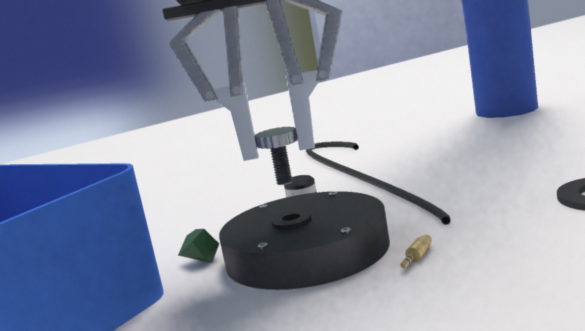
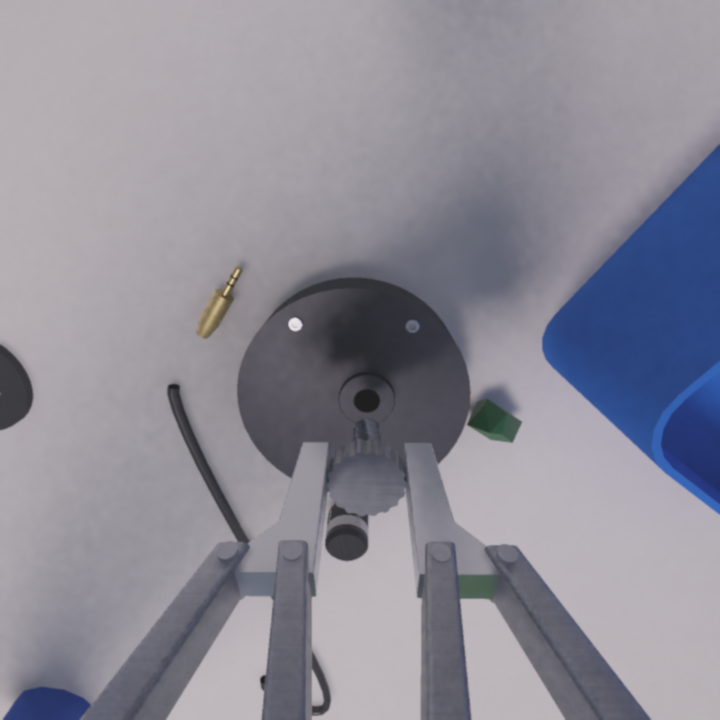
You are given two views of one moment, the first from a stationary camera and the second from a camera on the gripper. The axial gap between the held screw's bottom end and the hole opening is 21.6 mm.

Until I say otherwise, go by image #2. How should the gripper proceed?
It's lined up and straight, so push it straight in.
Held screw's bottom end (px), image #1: [284, 182]
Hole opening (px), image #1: [291, 217]
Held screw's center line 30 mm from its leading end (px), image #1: [275, 133]
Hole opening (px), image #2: [366, 401]
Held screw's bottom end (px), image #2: [366, 428]
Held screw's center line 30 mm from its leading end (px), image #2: [366, 483]
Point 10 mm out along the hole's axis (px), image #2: [366, 413]
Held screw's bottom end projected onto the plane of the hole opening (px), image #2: [366, 400]
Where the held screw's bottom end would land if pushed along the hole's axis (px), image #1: [291, 217]
